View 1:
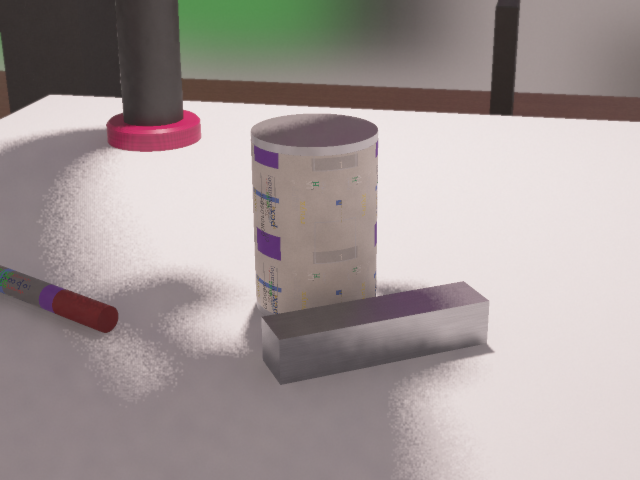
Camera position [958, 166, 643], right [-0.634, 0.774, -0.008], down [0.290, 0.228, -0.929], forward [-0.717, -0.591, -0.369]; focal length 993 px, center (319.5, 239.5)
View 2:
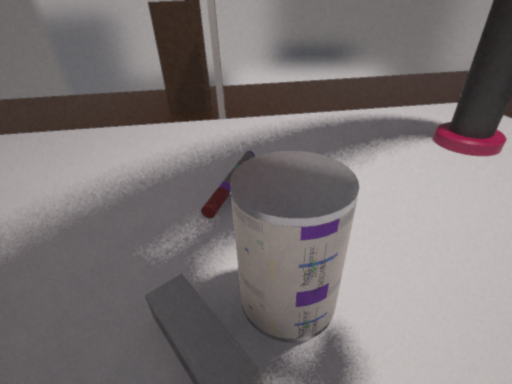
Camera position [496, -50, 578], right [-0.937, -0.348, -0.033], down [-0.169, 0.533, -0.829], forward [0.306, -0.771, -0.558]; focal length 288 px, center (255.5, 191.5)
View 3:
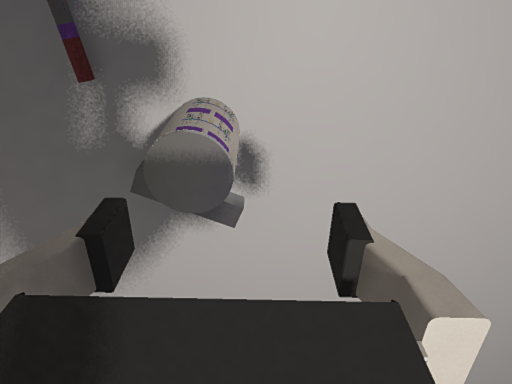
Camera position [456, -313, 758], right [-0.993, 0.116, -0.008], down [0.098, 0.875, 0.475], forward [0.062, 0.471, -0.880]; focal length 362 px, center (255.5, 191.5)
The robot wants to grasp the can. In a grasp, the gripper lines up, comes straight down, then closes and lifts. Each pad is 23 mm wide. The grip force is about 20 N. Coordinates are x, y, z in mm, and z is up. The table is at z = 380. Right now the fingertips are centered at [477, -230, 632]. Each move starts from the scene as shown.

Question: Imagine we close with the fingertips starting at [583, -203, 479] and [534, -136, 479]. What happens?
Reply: It slips out as the fingers close.

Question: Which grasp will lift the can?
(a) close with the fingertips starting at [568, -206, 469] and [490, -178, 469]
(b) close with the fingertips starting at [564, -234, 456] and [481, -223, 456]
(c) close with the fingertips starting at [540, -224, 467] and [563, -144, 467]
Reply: (a)

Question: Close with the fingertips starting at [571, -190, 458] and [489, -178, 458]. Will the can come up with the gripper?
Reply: Yes

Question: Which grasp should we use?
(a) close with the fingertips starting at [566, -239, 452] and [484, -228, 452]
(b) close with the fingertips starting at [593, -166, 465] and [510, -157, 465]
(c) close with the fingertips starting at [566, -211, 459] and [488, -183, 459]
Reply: (c)

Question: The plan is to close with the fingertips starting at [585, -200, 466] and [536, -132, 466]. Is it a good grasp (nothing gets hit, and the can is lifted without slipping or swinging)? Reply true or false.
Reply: false

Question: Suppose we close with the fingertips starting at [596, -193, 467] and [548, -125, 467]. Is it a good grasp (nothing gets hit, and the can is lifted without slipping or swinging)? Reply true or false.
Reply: false

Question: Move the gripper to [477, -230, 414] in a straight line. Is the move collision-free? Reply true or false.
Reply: false

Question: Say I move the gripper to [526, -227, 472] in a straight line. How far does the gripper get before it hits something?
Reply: All the way
